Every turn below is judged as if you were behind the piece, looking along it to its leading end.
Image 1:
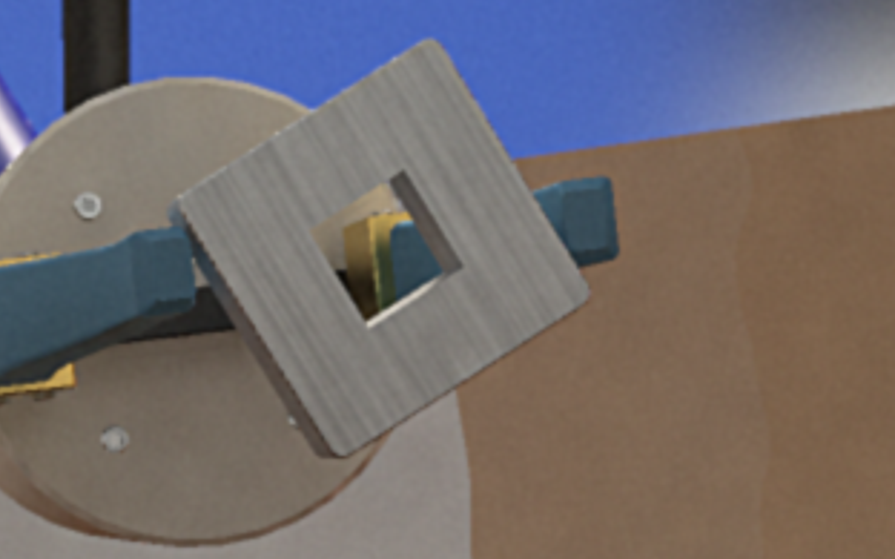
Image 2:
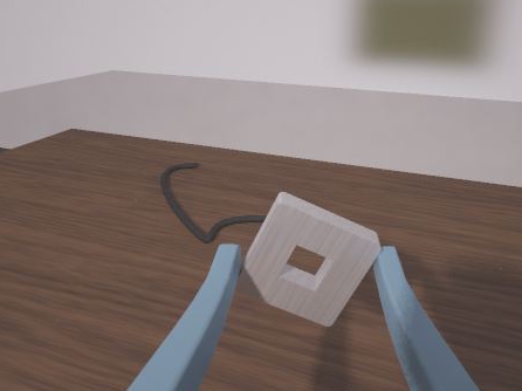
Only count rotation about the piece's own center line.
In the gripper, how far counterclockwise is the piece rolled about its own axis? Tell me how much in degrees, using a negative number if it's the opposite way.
-26

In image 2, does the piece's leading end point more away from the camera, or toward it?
Away
